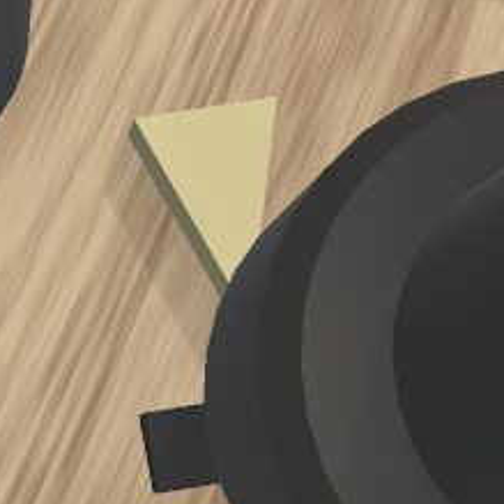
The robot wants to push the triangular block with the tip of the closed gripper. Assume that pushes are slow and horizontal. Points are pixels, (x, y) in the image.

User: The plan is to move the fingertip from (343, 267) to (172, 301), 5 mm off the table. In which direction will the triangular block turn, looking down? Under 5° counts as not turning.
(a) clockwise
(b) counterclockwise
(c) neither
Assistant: a
